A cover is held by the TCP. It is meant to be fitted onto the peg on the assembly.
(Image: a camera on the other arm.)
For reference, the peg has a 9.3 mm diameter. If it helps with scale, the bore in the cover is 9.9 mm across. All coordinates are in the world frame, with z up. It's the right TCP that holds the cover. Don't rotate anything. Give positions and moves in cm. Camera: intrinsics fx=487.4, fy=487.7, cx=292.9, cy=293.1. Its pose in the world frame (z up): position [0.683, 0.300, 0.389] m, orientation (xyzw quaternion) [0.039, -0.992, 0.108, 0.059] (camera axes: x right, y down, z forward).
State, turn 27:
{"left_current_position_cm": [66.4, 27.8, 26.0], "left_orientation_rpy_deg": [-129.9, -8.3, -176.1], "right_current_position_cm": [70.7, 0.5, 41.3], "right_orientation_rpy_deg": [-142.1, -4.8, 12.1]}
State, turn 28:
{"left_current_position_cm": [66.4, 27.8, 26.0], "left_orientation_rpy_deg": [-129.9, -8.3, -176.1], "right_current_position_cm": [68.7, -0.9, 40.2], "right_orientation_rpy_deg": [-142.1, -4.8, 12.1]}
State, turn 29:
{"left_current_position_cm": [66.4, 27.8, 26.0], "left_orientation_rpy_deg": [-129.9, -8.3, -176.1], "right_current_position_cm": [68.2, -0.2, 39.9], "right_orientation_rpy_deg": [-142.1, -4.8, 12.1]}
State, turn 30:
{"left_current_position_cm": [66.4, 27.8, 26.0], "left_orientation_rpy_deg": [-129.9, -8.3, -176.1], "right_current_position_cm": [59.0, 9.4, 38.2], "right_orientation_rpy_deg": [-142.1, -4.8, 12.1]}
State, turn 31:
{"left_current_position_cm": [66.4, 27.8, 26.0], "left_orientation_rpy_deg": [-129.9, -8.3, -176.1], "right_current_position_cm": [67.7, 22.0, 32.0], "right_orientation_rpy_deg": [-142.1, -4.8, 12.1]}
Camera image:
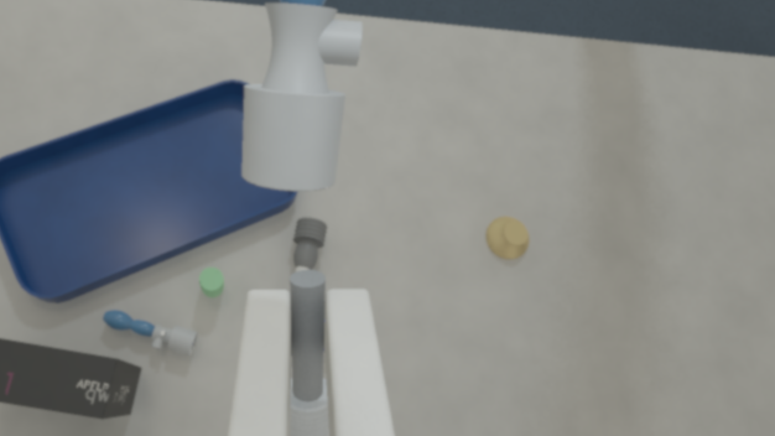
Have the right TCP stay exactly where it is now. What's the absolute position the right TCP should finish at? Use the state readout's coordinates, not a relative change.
[67.7, 22.0, 32.0]

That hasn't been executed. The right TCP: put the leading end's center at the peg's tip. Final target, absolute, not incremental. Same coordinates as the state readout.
[66.8, 23.5, 29.4]
